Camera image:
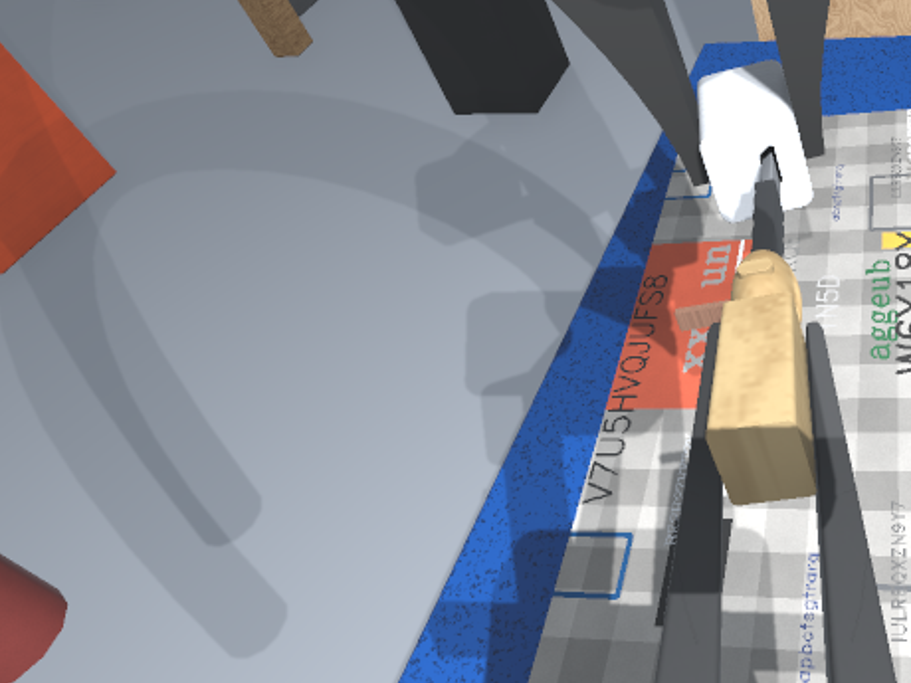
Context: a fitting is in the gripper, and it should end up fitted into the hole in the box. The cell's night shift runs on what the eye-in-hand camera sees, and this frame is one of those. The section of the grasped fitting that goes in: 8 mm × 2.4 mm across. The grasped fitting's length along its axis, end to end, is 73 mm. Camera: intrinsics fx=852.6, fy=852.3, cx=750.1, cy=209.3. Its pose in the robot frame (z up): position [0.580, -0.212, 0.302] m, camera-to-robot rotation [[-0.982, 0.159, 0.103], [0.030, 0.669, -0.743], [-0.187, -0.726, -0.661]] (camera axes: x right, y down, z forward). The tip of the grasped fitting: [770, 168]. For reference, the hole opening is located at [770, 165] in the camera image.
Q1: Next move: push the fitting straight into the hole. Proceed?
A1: Not yet. Swing the fitting's back end 6° right, pivoting on its tip. Then guide it straight in.
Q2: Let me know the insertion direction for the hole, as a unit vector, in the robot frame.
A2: [0.07, -0.99, -0.14]
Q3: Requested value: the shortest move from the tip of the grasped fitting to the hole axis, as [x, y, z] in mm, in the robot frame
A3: [0.0, 0.0, 0.0]
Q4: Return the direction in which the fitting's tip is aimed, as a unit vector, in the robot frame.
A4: [-0.03, -0.99, -0.16]
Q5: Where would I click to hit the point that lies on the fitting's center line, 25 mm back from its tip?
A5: [768, 241]
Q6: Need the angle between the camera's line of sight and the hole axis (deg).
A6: 31
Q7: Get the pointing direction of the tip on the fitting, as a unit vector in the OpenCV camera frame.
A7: [0.03, -0.55, 0.84]
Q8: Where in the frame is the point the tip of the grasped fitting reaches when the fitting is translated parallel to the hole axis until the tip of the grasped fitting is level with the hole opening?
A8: [770, 165]
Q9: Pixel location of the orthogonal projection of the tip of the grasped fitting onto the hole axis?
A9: [770, 168]
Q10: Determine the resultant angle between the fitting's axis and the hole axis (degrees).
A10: 6
